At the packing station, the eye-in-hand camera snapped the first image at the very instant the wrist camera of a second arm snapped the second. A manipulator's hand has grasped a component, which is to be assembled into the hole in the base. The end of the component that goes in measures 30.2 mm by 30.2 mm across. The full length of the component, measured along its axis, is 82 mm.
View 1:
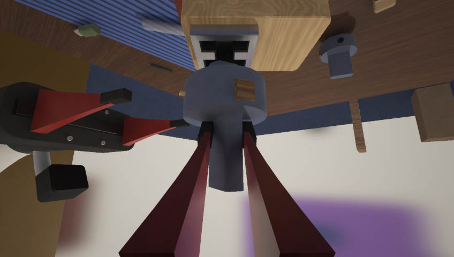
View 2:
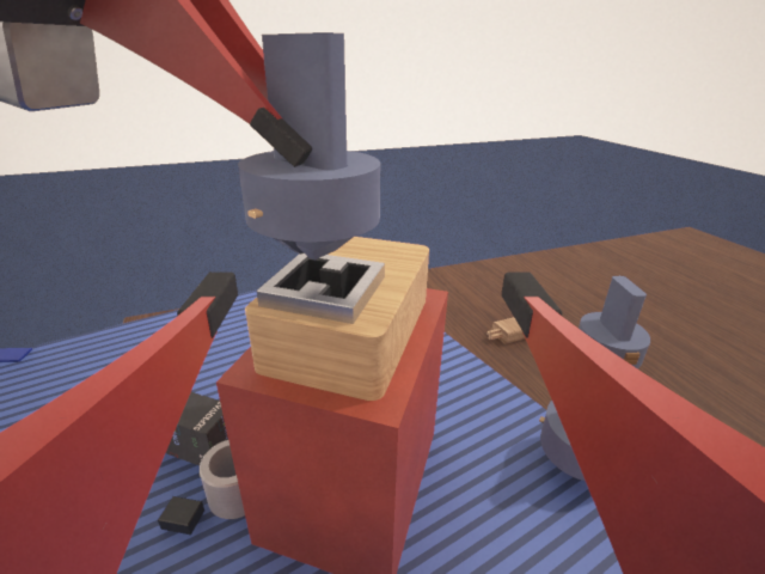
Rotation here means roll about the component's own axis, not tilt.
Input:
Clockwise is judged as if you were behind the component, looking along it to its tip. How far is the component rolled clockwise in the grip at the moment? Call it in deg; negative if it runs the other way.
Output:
22

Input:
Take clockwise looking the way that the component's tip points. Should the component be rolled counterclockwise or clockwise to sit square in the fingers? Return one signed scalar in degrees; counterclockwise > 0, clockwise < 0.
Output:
22

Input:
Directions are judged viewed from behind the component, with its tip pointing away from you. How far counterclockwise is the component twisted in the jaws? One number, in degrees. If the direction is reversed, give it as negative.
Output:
-22
